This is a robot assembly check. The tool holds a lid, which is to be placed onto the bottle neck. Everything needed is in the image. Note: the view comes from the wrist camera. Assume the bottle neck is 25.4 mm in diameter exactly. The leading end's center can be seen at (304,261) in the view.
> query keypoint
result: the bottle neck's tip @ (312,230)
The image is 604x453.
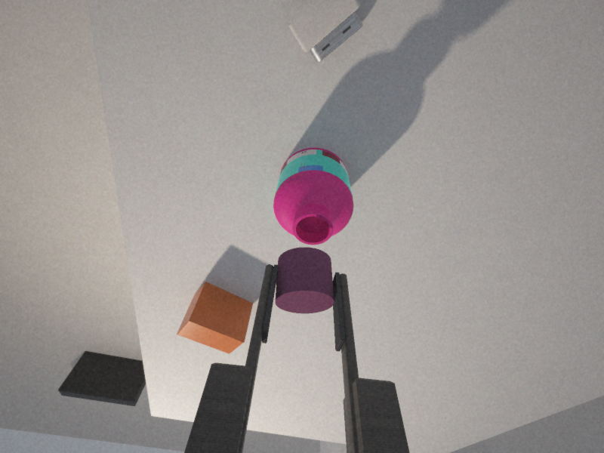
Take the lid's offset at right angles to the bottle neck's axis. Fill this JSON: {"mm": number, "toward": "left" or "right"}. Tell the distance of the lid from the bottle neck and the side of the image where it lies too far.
{"mm": 4.3, "toward": "left"}
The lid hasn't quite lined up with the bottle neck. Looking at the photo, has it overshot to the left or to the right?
It has overshot to the left.
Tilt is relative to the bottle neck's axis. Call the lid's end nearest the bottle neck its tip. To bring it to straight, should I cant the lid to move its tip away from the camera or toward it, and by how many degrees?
Tip away from the camera, 14°
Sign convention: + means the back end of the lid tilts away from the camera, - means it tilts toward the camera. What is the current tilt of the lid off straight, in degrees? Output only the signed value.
+14
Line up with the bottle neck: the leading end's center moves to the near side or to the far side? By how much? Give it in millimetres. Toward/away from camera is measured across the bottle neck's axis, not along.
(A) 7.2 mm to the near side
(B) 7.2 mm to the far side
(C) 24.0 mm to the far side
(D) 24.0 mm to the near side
A
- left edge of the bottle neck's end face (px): (293,229)
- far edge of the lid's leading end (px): (304,273)
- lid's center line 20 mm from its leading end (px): (304,294)
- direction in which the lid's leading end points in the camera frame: [0.00, -0.79, 0.62]
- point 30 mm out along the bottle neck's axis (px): (312,265)
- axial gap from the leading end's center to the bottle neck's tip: 19.9 mm
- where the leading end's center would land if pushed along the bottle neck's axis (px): (305,238)
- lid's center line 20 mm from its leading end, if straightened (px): (303,289)
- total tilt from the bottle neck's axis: 14°
